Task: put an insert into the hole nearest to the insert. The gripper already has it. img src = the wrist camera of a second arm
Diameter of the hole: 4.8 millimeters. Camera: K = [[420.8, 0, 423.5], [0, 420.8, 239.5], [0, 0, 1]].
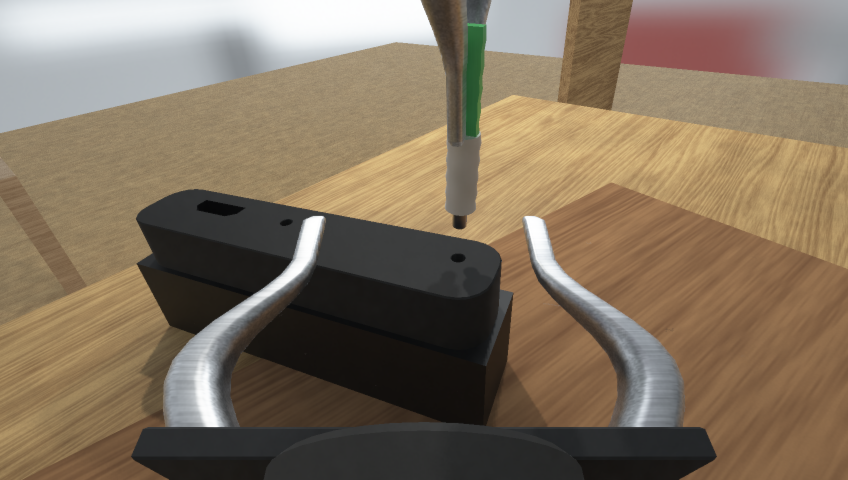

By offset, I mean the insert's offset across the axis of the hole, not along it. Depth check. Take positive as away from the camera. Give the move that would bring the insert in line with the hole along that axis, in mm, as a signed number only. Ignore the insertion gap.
-2.2
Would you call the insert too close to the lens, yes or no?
No
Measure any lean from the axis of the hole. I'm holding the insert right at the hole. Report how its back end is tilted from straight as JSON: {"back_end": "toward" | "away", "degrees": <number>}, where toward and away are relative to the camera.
{"back_end": "toward", "degrees": 4}
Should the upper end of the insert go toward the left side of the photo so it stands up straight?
Yes
